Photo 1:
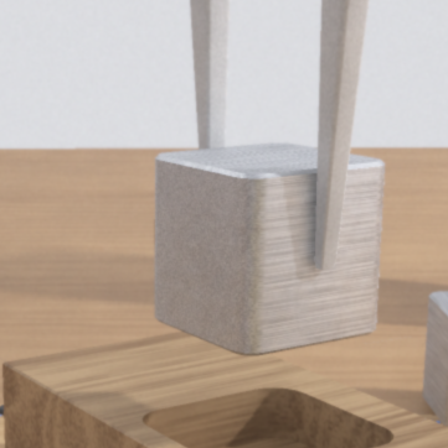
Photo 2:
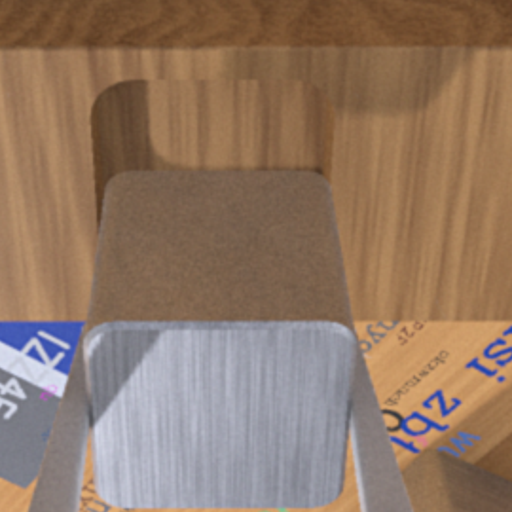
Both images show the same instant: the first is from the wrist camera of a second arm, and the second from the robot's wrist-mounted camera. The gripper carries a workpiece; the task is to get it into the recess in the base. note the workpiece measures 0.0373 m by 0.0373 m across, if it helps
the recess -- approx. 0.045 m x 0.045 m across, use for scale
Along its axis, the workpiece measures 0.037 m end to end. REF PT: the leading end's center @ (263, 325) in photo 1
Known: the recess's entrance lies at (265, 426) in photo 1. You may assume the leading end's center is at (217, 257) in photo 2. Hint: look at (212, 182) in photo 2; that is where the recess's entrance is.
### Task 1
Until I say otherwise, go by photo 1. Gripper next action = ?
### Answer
It's lined up and straight, so slide it straight in.
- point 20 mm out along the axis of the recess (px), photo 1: (268, 342)
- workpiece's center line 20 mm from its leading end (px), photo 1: (265, 236)
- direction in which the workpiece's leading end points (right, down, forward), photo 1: [0.01, 0.96, 0.28]
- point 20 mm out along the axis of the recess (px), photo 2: (212, 248)
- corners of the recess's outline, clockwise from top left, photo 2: (87, 79), (337, 79), (324, 274), (100, 274)
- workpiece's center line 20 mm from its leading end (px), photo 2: (218, 339)
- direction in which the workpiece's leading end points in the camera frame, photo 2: [0.00, -0.52, 0.86]
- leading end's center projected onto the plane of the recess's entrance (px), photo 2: (217, 178)
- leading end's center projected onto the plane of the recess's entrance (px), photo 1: (260, 426)
